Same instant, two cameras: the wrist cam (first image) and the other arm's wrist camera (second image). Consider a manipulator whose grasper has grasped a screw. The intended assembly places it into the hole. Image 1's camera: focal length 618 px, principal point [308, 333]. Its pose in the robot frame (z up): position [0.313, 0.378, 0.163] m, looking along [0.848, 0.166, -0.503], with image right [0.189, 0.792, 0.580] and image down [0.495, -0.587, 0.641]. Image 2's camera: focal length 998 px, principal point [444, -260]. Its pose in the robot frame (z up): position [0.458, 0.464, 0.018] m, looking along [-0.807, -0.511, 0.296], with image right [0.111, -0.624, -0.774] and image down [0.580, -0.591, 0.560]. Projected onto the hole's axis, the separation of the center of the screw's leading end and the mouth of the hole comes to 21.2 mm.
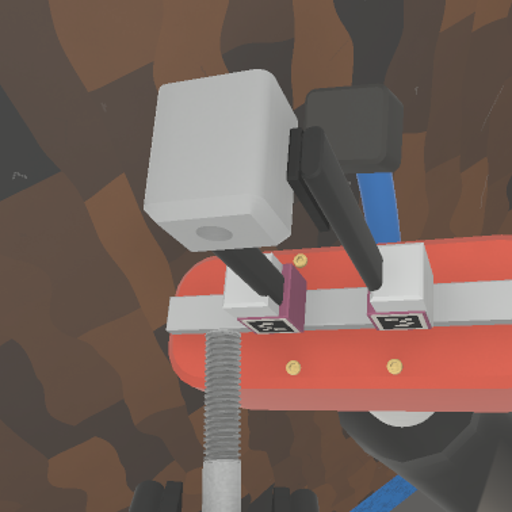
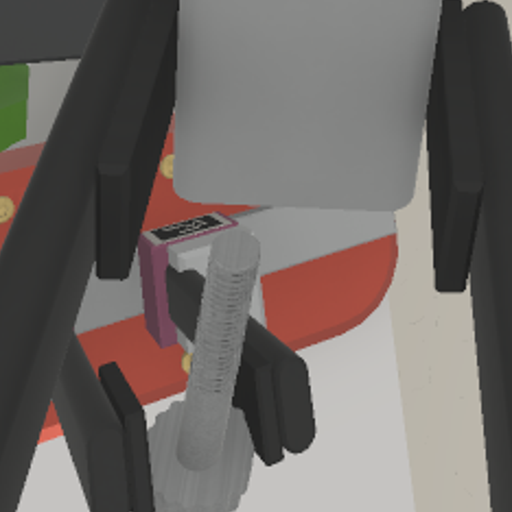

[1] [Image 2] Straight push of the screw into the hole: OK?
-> No. Tilt the screw's tail end 5° to the right, pivoting on its tip. Move the screw 6.7 mm to the right and 7.0 mm toward the viewer. Then guide it straight in.
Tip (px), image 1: [223, 334]
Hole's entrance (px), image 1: [214, 233]
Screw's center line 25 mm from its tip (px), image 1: [221, 492]
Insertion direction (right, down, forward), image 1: [0.05, -0.97, 0.26]
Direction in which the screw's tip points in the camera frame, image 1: [-0.03, -0.96, 0.29]
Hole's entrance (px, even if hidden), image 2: [305, 151]
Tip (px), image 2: [236, 248]
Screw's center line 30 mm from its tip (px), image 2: [203, 423]
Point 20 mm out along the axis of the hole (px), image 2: [291, 293]
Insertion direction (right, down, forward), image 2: [0.12, -0.93, -0.34]
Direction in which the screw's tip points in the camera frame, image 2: [0.21, -0.92, -0.34]
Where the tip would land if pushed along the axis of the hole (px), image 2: [245, 103]
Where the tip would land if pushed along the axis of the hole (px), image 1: [234, 214]
